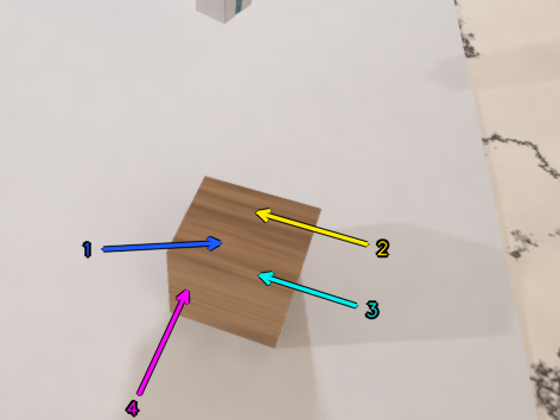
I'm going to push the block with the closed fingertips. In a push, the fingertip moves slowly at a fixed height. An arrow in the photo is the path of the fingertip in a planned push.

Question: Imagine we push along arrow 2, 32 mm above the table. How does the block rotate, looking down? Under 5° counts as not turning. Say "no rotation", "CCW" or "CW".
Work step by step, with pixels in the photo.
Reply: The push goes from (366, 244) to (258, 212).
In the photo, it goes mostly left.
The center of mass is at (240, 264). Projected to the push's height, it's at (243, 242).
The push's line passes above the center of mass.
Pushing left, above the center of mass, turns it counterclockwise.
Answer: CCW
